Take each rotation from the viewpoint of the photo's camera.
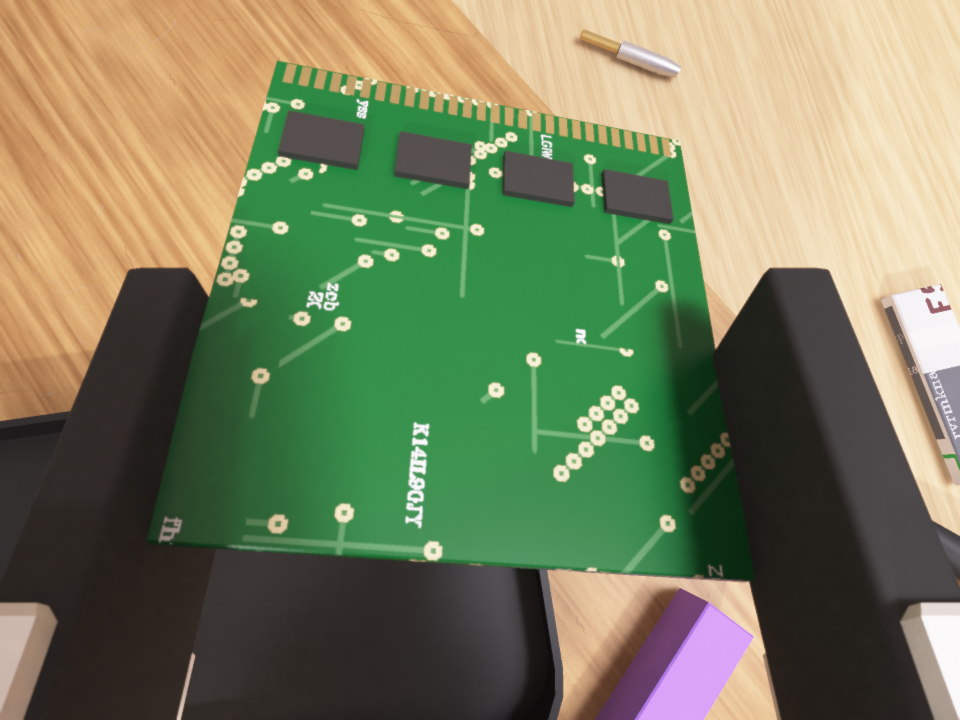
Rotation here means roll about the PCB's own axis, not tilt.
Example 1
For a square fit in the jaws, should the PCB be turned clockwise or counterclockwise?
counterclockwise
